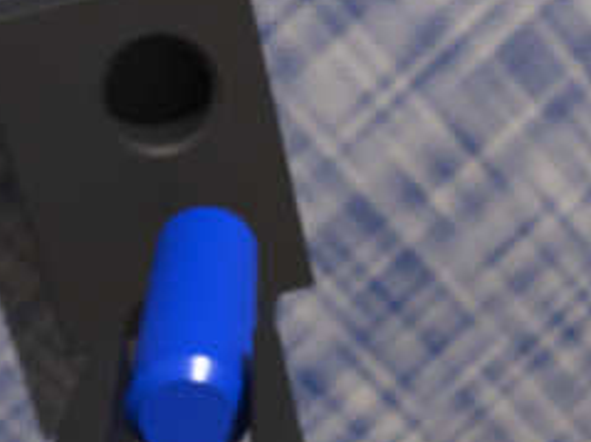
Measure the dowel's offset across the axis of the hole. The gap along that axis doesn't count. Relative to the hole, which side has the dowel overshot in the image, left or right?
Right
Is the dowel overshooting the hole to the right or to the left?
right
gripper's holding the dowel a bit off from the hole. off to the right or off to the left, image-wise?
to the right
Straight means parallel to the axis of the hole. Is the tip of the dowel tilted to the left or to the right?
The tip is tilted to the right.
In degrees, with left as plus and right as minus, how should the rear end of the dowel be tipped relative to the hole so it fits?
-13°
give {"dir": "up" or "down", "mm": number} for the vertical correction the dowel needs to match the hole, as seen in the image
{"dir": "up", "mm": 18}
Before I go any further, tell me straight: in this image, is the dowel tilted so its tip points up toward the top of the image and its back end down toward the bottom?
Yes
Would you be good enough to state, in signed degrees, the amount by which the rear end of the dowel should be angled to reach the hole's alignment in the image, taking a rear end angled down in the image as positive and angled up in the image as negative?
-7°
